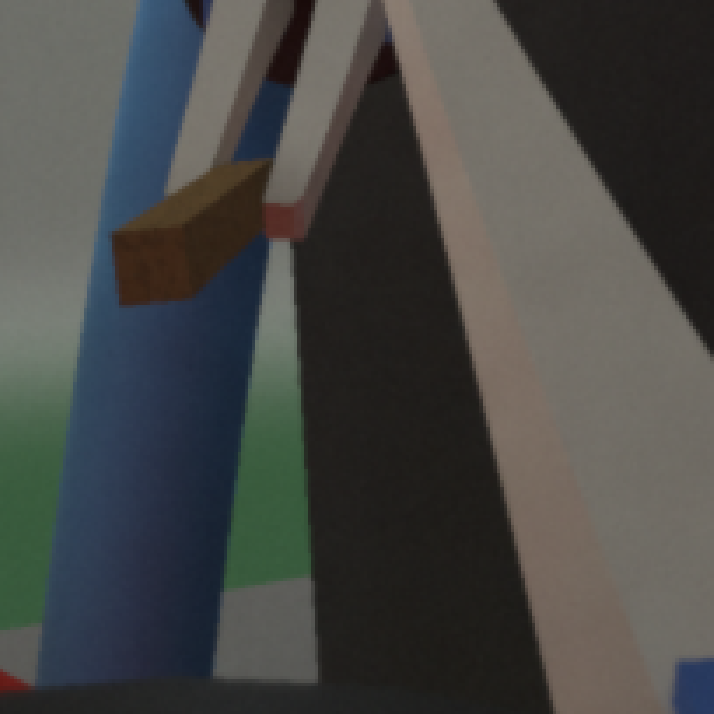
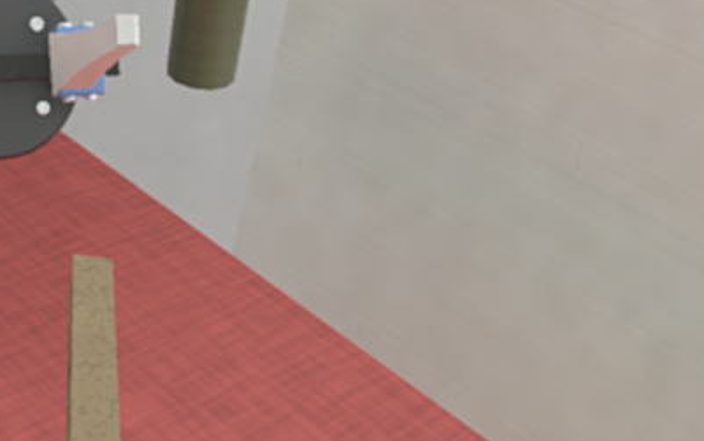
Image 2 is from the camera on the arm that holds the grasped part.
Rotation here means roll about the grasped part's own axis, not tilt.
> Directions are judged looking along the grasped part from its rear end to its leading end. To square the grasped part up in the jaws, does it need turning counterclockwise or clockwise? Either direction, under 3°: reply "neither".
counterclockwise
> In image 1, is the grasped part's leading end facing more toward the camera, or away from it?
toward
